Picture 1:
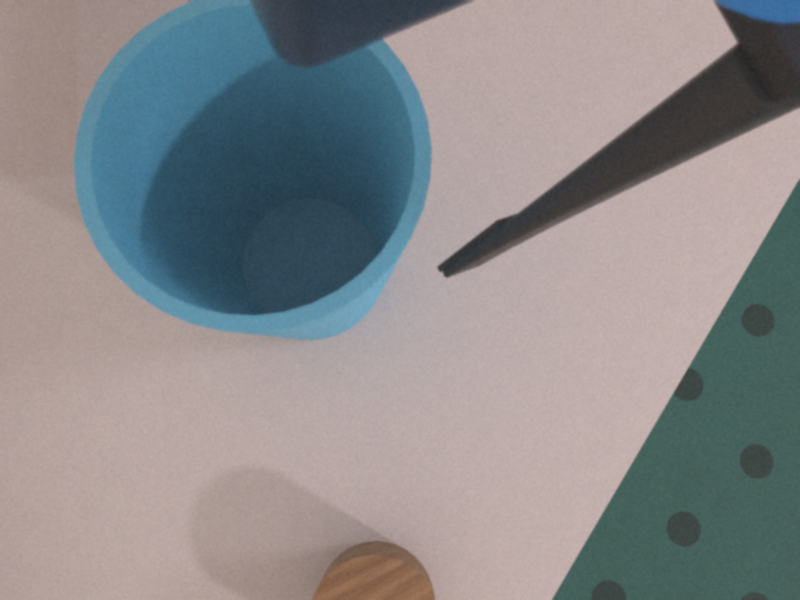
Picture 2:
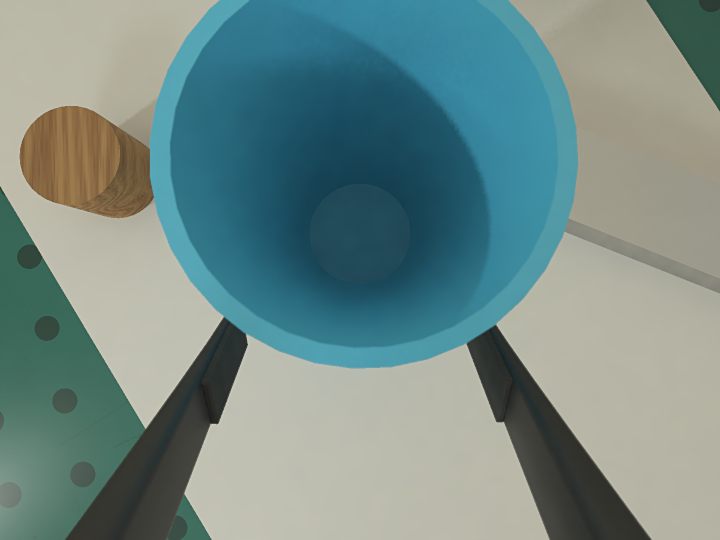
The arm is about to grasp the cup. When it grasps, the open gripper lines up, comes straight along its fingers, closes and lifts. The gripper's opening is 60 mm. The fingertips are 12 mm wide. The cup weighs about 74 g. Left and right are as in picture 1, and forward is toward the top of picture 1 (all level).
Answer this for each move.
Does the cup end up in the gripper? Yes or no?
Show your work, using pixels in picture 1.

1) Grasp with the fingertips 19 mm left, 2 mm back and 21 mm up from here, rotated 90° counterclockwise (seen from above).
Open fingertips: (203, 191) and (439, 86)
Their height above the table: 94 mm
Way in: clear.
The fingers overlap it by 26 mm from their tips.
Width at the pads: 11 mm
Once gripped, the pads press on it about 10° from head-on.
Weight: about 74 g
Center of mass: (289, 225)
The pads can hold that.
Answer: Yes
